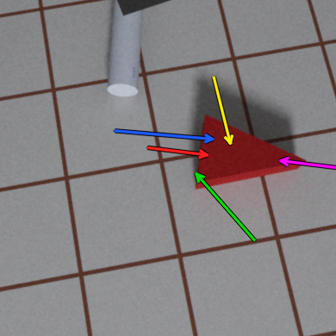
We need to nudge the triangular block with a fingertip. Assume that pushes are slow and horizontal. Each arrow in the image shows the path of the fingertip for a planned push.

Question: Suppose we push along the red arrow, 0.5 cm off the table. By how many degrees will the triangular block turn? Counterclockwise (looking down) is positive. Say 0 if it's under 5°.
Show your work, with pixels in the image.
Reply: The push goes from (148, 147) to (206, 154).
In the image, it goes mostly right.
The center of mass is at (234, 156).
The push's line passes through the center of mass.
Pushing right, through the center of mass, slides it with almost no turn.
Answer: 0
